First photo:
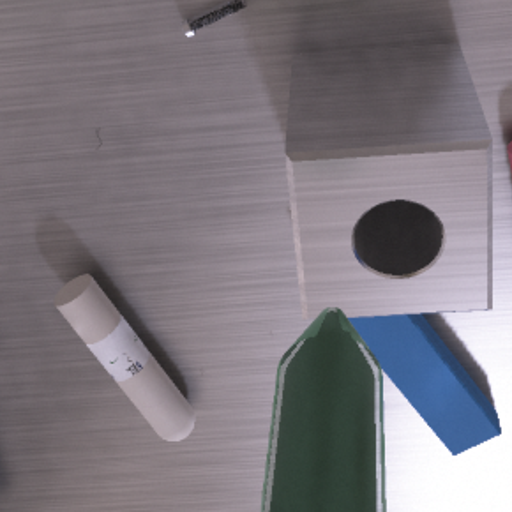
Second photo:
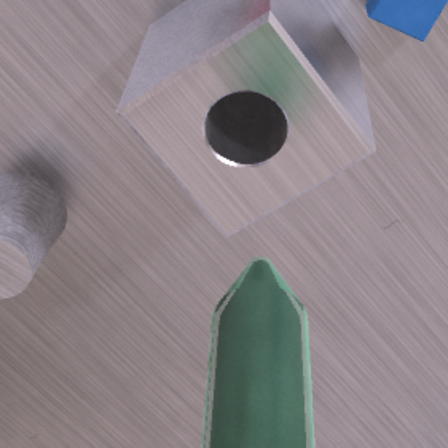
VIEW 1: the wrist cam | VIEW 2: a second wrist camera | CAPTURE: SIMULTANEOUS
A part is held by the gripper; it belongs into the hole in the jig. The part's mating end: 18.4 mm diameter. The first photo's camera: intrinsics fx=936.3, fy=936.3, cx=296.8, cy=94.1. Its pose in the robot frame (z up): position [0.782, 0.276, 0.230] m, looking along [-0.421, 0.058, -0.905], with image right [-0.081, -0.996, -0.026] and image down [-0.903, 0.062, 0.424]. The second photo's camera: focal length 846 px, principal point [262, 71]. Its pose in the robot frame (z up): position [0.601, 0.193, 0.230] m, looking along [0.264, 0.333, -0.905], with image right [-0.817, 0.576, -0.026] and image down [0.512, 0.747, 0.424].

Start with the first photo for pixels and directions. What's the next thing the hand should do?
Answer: Tilt the part's tail end 2 degrees to the right, pivoting on its leading end. Shift the part 14 mm to the right and 5 mm away from the viewer. Then slide it straight in.
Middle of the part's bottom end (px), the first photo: [332, 316]
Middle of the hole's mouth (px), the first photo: [398, 240]
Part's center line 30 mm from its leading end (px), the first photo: [326, 435]
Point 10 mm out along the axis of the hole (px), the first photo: [401, 266]
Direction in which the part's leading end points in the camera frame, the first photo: [0.06, -0.42, 0.90]
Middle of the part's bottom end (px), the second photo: [260, 264]
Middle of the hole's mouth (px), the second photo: [246, 129]
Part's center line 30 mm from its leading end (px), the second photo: [259, 376]
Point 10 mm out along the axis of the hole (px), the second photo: [244, 151]
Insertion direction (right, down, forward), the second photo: [0.03, -0.42, 0.91]
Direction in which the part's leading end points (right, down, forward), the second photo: [0.01, -0.45, 0.89]
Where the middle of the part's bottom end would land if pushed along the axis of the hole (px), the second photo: [264, 182]
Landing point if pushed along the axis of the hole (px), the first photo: [331, 225]
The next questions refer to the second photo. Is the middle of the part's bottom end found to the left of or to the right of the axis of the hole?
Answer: Right
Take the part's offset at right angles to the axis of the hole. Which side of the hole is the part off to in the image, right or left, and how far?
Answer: Right, 5 mm
